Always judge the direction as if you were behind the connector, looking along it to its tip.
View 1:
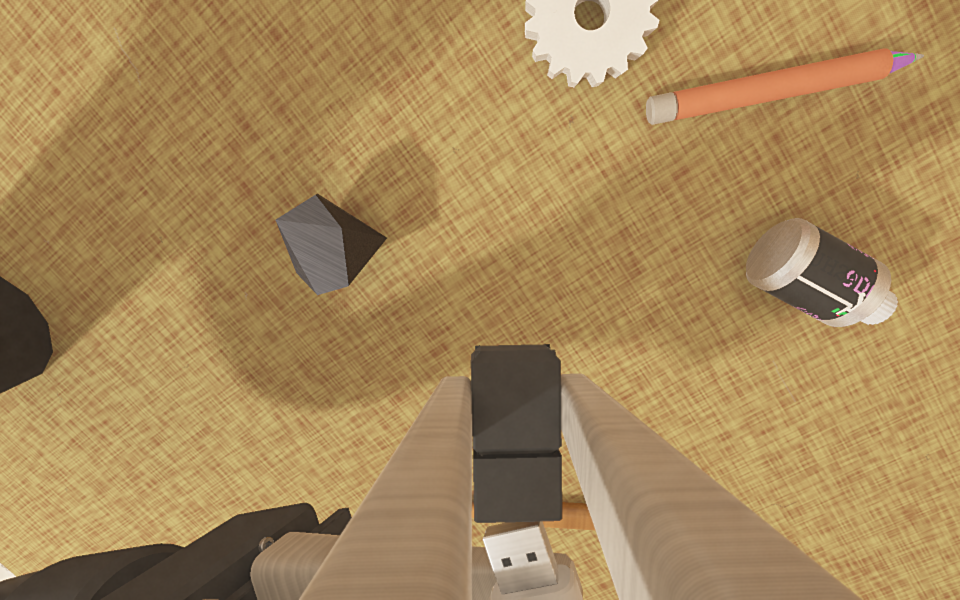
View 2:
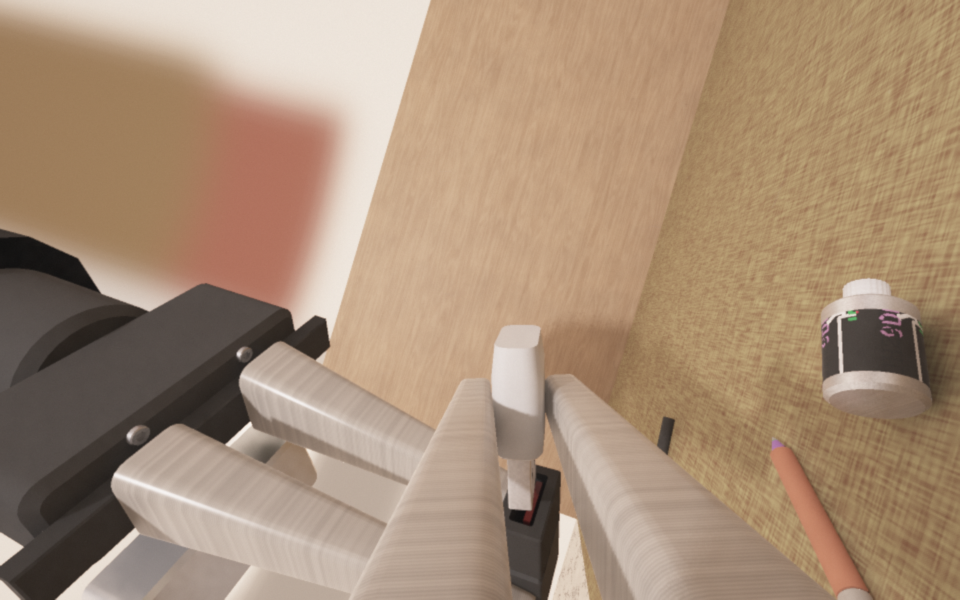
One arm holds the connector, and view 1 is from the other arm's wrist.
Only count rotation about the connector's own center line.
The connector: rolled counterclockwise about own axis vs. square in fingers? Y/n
No
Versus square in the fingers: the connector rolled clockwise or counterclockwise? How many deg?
11° clockwise
